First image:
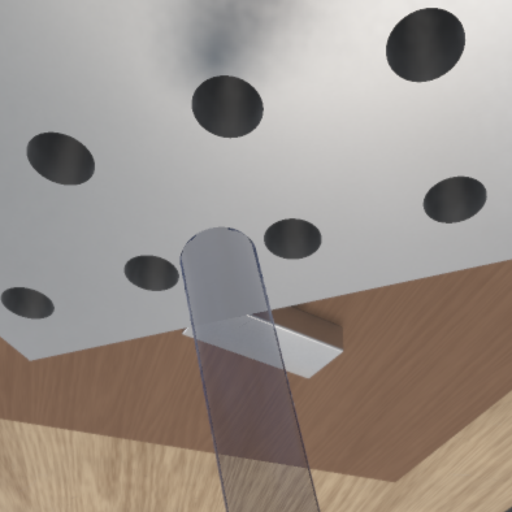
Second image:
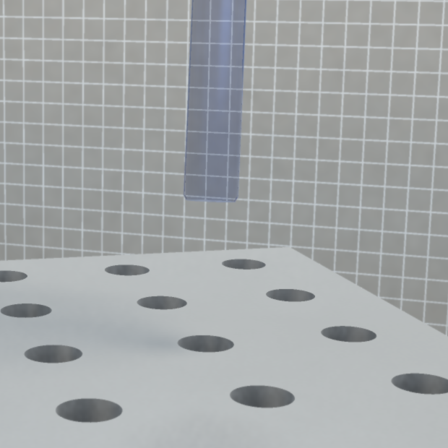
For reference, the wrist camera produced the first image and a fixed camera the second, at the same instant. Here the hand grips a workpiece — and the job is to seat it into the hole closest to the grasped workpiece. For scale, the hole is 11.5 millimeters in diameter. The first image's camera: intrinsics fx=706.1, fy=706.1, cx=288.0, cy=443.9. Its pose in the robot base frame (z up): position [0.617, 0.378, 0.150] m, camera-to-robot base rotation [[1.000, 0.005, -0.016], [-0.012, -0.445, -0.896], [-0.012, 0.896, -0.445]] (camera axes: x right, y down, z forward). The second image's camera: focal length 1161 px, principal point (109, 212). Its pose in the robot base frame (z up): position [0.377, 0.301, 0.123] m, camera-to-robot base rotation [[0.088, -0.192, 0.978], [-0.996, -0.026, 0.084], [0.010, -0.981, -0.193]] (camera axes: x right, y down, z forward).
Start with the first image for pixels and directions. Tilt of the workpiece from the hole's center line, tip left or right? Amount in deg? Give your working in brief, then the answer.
Tip at (217, 252)
30 mm back along its center line: (257, 437)
If it were straight, that would be at (203, 440)
The difference has a component of 53.2 px right
At about 8.11 px/mm, that's 53.2 / 8.11 = 6.6 mm
Its back end leans asin(6.6 / 30) = 13° that way, so its tip points left
=> Left, 13°

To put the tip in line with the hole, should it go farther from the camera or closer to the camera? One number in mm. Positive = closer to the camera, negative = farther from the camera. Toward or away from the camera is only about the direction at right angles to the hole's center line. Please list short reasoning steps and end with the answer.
The first image: tip at (217, 252), hole at (227, 108)
The second image: tip at (210, 201), hole at (205, 343)
Let g be the gap along the axis, d the offset away from the first image's camera, and s the offset to the right in the first image
s ≈ 0.0 mm
In the first image it looks 18.6 mm out along the axis: 0.62 g + 0.78 d = 18.6
In the second image it looks 28.3 mm out along the axis: 0.95 g - 0.05 d + 0.3 s = 28.3
Solving: g = 29.8 mm, d = 0.2 mm
=> 0.2
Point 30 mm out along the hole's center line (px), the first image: (217, 253)
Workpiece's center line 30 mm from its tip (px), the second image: (217, 51)
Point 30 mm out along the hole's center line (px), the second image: (209, 199)
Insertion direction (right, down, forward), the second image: [-0.01, 0.98, 0.19]
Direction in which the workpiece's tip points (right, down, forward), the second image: [-0.05, 1.00, -0.02]
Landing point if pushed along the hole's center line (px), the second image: (206, 343)
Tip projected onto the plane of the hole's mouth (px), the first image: (227, 109)

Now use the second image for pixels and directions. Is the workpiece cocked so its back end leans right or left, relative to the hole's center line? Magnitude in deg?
Right, 1°
